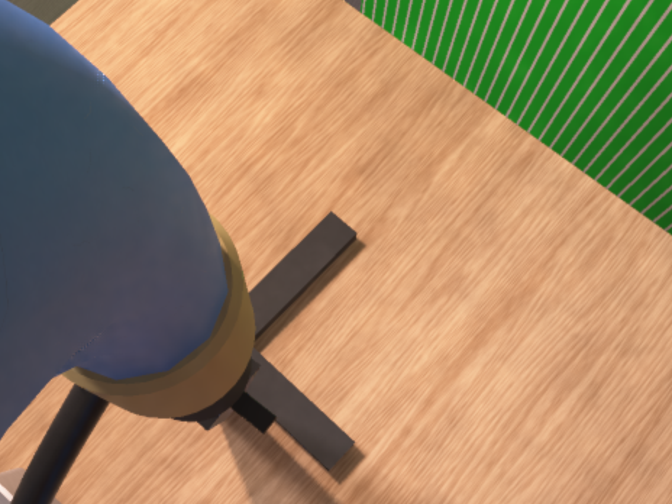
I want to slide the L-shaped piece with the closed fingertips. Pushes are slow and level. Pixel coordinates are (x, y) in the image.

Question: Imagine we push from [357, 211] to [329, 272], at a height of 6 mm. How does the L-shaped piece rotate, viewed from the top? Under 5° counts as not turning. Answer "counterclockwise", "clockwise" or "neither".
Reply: neither
